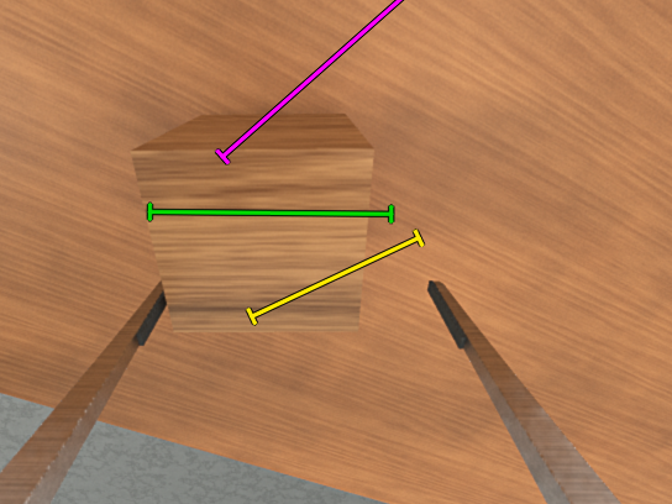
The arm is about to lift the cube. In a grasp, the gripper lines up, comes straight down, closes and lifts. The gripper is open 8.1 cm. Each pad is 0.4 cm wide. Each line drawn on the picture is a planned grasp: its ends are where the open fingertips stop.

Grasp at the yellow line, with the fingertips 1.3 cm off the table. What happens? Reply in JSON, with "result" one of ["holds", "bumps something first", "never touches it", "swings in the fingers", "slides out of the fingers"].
{"result": "never touches it"}
